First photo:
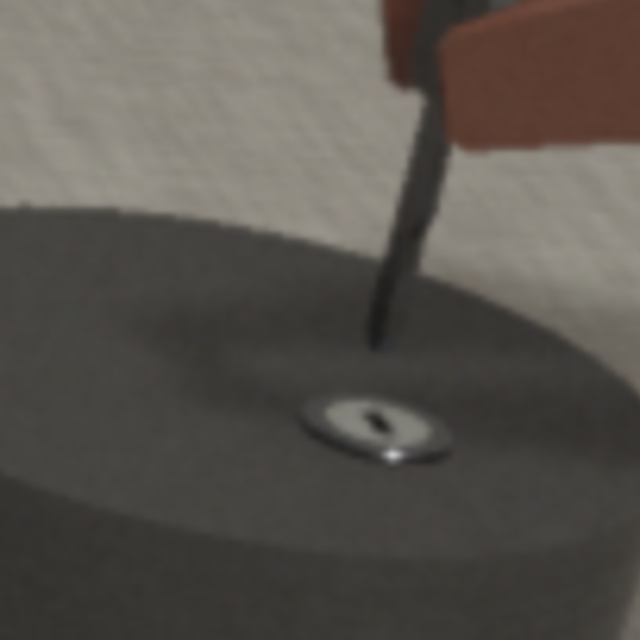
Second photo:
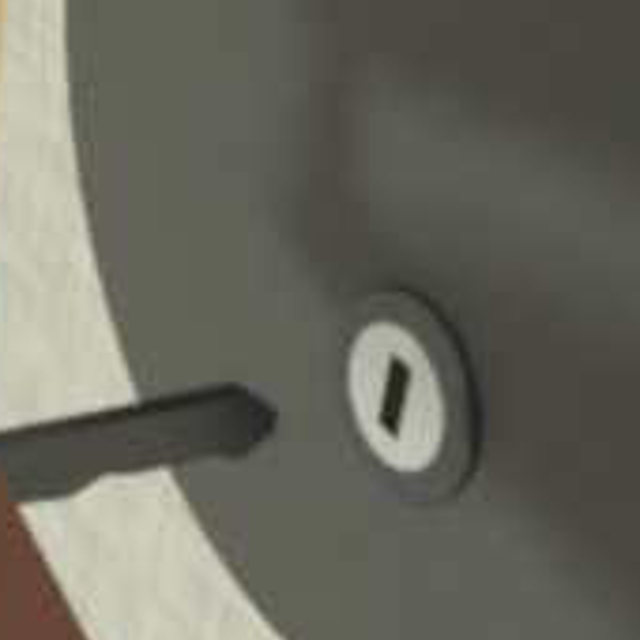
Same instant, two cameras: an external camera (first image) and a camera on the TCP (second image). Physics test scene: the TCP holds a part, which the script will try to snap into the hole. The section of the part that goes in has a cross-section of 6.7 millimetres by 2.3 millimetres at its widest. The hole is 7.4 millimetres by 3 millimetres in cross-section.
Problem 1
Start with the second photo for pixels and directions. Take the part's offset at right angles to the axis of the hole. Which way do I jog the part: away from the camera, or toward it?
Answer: toward

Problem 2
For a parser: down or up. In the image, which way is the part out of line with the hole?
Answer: up

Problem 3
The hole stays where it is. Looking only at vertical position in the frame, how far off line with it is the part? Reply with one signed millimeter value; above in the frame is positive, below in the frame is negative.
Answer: +0.7 mm

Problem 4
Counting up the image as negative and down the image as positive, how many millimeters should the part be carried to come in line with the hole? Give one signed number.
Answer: +0.7 mm
